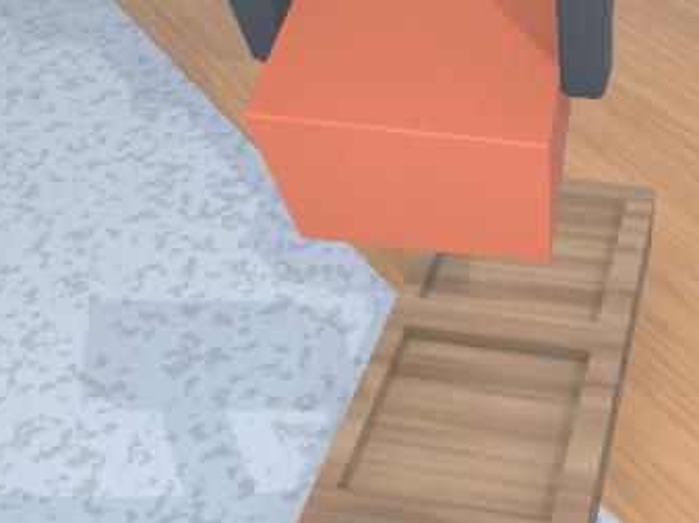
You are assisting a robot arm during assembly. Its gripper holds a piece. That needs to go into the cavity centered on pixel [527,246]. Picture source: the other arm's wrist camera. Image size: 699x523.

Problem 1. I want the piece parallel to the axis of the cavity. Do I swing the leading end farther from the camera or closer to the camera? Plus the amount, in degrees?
5.5 degrees closer
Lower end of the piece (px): (447,163)

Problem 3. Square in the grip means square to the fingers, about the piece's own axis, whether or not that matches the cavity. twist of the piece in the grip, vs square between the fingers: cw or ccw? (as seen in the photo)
ccw

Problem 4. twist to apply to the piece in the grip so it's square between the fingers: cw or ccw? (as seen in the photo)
cw

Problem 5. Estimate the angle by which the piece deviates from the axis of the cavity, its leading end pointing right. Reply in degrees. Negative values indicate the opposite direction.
-2.2

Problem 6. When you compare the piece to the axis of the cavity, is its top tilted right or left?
Right

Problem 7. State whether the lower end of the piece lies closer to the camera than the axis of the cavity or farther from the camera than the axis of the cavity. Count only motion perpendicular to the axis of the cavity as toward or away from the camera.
Closer

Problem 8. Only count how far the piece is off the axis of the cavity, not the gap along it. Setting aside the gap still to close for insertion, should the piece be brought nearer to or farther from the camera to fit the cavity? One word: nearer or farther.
farther
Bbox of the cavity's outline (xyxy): [417, 179, 627, 322]

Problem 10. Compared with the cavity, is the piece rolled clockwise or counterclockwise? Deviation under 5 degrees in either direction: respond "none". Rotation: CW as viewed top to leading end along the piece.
Counterclockwise

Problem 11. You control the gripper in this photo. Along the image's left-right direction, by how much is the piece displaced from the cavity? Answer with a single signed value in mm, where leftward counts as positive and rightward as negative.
+16.3 mm

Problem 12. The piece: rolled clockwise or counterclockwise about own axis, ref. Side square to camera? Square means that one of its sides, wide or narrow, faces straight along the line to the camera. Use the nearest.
Clockwise
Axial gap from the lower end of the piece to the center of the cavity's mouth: 43.1 mm
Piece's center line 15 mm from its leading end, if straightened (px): (432,94)
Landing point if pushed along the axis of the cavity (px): (478,307)
